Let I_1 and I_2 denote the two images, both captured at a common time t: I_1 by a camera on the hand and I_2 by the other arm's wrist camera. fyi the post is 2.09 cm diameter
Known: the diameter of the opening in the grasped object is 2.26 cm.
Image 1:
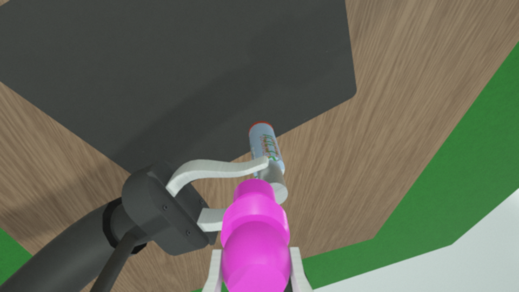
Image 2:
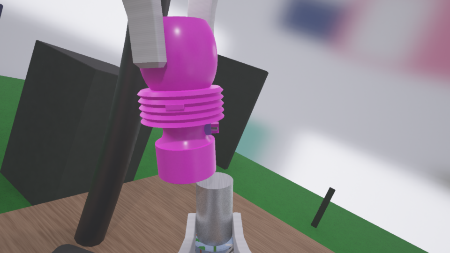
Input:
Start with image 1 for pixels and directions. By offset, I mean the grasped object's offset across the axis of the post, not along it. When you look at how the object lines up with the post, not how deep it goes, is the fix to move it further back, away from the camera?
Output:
Yes
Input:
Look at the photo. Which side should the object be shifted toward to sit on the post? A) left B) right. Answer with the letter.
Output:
B
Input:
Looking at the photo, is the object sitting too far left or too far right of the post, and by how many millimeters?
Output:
Too far left, 14.0 mm
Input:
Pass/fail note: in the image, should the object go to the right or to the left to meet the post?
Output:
To the right
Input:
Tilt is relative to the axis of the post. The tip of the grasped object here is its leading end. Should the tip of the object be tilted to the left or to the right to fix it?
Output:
The tip should be tilted to the left.
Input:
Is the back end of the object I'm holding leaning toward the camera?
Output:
Yes.
